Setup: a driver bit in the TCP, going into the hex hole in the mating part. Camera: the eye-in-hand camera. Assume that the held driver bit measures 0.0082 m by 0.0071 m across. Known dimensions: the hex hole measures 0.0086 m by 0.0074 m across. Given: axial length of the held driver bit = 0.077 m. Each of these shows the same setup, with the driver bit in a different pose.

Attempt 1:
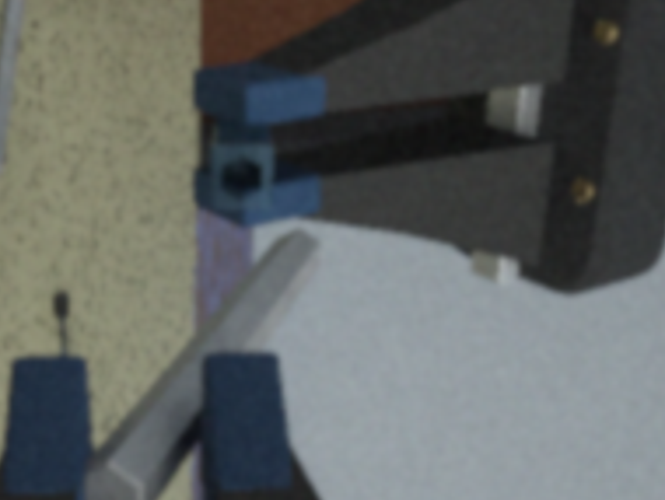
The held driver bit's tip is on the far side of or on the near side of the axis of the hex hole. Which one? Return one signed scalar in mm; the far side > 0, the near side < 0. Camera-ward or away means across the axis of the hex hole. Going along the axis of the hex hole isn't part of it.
5.4
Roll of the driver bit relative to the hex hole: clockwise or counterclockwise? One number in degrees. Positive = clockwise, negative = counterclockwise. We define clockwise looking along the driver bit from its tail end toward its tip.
0
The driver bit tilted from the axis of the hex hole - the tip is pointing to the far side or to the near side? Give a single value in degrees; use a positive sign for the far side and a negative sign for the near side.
2
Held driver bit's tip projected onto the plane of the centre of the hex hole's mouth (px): (293, 204)

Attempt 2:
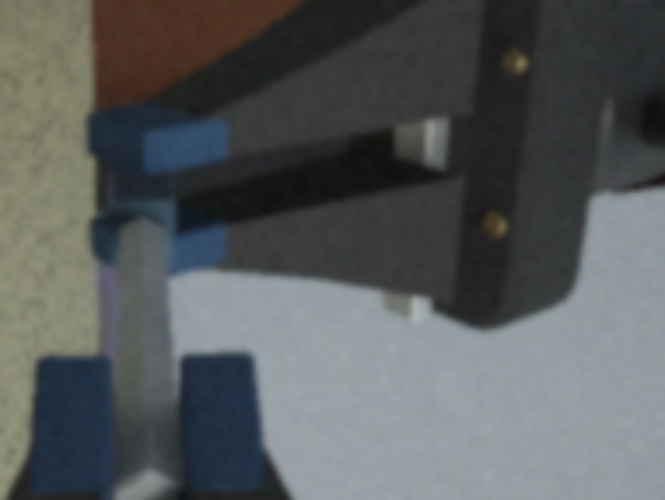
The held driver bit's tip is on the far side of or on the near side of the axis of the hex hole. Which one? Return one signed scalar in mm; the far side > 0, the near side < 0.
-0.1
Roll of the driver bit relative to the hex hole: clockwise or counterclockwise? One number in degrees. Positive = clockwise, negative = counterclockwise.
0
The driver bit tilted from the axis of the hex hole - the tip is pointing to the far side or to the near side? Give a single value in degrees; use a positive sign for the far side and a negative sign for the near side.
0
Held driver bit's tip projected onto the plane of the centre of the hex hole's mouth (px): (142, 235)

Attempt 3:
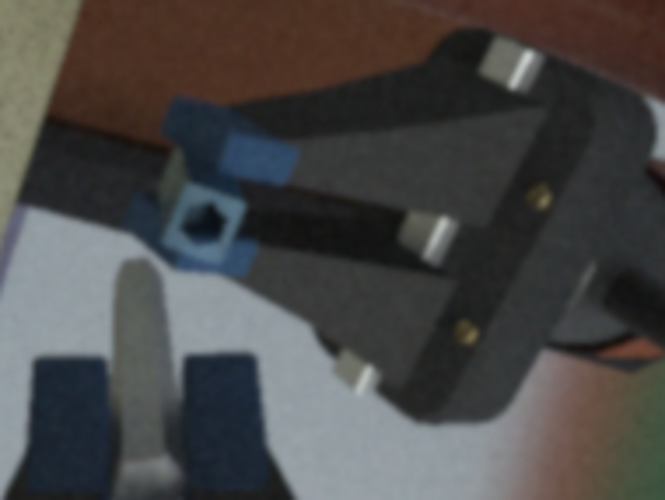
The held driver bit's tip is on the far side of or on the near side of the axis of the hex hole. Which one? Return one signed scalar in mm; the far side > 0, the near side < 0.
4.8
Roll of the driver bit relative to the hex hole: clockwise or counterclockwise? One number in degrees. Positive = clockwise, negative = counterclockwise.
1
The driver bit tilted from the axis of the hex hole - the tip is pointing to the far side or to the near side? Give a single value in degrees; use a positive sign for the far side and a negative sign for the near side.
5
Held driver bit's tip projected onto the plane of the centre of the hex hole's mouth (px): (137, 258)

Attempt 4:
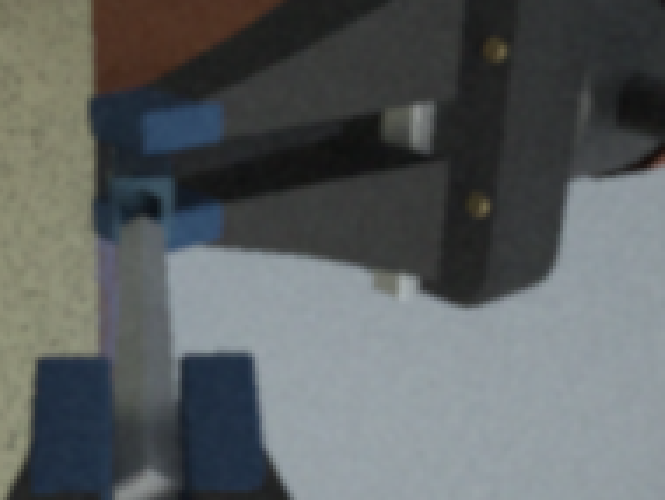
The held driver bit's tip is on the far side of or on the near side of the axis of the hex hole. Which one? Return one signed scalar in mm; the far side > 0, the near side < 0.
0.0
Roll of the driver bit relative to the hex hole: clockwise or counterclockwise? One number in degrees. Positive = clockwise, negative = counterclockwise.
0
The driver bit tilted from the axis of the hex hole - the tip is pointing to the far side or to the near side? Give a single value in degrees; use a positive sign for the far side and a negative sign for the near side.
0
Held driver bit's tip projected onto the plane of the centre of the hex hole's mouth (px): (142, 211)
